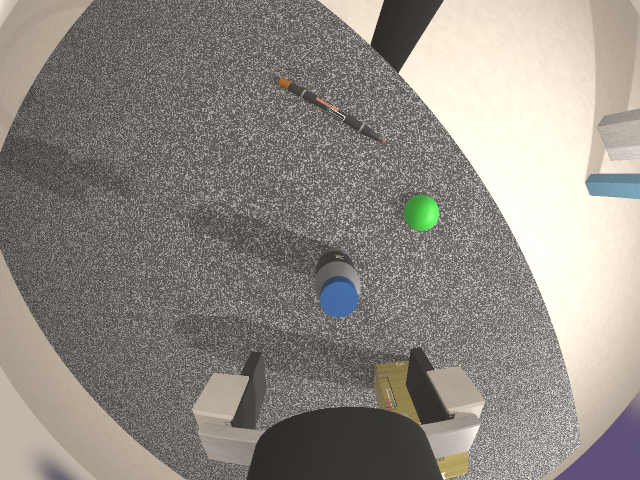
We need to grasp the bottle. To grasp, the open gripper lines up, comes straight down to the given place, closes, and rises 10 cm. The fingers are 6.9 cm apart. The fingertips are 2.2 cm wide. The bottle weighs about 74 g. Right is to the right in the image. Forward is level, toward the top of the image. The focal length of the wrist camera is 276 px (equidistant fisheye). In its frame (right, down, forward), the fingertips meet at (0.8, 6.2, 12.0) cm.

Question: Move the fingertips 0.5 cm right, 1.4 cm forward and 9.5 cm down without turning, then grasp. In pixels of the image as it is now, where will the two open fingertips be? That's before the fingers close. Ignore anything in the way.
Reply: (294, 283) and (383, 281)

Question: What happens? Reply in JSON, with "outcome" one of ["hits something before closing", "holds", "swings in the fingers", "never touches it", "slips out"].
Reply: {"outcome": "holds"}
